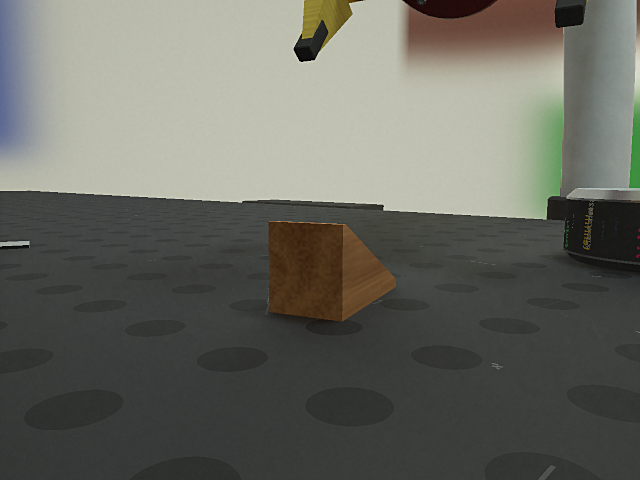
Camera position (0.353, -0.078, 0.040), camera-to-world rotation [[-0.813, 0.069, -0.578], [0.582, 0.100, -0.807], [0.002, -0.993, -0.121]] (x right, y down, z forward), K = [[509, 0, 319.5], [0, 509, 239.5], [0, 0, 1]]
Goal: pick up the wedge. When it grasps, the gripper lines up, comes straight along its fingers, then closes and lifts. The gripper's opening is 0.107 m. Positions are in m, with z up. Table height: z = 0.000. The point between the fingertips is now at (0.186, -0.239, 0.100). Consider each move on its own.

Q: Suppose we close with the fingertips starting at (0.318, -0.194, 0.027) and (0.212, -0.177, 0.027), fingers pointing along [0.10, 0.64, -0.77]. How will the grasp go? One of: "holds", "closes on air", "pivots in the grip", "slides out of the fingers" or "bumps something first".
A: slides out of the fingers

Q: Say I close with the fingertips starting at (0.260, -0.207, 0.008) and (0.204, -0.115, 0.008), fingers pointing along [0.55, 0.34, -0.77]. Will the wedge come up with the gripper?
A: No.

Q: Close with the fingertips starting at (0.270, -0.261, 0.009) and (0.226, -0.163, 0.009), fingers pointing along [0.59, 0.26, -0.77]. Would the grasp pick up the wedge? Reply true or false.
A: true

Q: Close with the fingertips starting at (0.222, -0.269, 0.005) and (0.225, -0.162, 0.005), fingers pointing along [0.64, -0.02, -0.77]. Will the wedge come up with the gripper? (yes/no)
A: no

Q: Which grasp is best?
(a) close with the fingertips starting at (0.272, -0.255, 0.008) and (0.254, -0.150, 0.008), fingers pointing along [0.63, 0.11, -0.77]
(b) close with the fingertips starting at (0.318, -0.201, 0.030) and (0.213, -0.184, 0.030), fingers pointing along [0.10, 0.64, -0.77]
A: (a)

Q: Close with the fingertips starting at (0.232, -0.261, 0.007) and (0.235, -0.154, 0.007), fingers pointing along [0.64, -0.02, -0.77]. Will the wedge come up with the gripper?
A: No

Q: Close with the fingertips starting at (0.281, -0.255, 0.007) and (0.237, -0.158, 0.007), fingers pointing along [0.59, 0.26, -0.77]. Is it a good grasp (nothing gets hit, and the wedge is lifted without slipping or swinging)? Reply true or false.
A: true

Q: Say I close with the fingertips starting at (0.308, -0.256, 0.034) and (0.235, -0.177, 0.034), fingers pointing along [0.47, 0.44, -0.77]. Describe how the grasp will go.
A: The fingers miss it, and close on air.

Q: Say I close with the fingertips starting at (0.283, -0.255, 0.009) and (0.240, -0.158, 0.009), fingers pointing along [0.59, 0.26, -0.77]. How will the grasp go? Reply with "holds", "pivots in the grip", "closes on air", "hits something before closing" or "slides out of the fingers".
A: holds

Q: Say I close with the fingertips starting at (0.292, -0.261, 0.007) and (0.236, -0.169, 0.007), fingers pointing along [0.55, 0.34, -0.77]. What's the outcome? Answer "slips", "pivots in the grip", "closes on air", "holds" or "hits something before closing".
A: holds

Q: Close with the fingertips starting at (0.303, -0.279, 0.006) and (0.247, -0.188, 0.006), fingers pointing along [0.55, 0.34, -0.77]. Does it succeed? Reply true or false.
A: true
